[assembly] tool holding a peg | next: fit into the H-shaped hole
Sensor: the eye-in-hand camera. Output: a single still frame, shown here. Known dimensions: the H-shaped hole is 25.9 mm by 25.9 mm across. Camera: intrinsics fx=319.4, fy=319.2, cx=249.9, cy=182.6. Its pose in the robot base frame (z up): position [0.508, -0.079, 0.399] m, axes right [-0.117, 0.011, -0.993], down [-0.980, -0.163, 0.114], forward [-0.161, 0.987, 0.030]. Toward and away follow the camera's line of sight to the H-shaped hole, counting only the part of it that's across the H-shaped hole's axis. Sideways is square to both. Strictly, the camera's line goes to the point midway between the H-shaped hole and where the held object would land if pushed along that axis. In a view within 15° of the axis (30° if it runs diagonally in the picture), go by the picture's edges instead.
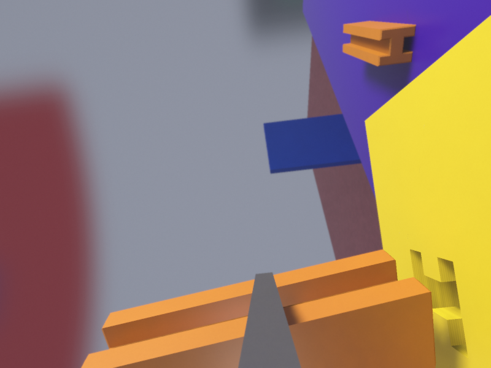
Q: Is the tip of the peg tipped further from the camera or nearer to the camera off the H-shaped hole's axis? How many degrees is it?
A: 1° further
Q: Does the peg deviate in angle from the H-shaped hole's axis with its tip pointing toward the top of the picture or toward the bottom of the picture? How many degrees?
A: 7° up
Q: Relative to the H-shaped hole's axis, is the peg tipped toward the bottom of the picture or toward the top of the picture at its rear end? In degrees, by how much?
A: 7° down
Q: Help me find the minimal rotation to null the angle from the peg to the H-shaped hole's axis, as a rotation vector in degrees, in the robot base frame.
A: [-5, 5, 0]
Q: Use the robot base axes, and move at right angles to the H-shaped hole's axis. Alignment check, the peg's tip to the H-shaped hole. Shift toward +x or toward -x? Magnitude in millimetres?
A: 1.2 mm +x
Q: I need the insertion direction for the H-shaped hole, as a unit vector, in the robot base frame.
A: [0.00, 0.00, -1.00]
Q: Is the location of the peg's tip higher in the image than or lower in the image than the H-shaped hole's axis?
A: lower
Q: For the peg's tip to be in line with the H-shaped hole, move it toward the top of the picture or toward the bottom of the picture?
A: up
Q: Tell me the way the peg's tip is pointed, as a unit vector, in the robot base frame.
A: [0.09, 0.08, -0.99]
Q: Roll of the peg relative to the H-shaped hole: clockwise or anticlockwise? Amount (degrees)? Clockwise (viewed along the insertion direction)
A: 19° clockwise
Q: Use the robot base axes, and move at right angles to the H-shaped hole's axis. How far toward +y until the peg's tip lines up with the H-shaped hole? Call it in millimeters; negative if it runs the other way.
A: 0.3
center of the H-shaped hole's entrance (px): (434, 296)
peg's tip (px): (409, 302)
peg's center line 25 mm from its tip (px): (332, 321)
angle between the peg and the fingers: 85°
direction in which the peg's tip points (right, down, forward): [0.98, -0.22, 0.04]
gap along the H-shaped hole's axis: 8.1 mm
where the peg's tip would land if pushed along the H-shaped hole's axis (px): (435, 300)
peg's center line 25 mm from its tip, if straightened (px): (329, 311)
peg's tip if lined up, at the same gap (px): (408, 298)
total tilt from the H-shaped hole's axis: 7°
